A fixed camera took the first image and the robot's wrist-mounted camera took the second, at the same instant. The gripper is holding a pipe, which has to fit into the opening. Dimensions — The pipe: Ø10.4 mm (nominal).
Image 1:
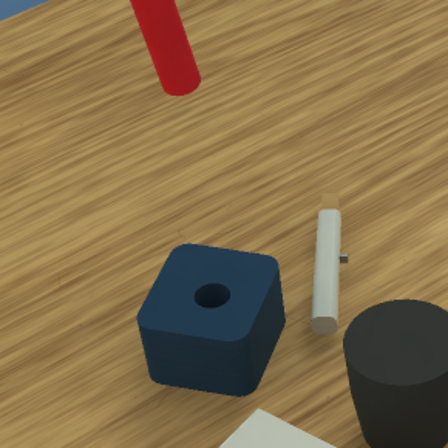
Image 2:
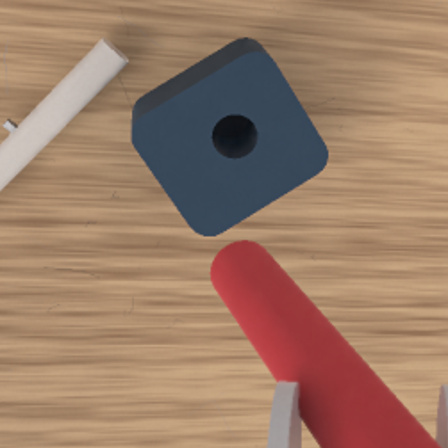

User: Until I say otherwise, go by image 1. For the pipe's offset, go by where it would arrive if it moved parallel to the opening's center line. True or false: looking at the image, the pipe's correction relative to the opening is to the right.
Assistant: False
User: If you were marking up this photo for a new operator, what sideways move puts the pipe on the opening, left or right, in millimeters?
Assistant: Left, 2 mm
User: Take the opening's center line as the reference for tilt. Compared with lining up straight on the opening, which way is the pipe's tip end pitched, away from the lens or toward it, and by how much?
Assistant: Away from the lens, 6°
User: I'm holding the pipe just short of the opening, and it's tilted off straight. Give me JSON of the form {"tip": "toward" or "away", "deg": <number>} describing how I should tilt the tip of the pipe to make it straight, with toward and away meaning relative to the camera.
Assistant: {"tip": "toward", "deg": 6}
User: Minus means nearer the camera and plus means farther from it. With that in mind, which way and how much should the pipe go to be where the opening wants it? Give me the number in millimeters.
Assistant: -7 mm
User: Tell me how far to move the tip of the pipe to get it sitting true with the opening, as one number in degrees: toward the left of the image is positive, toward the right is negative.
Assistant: 8°
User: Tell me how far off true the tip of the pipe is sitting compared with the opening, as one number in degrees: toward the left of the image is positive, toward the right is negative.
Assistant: -8°
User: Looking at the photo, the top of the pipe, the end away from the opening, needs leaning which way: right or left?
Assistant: right
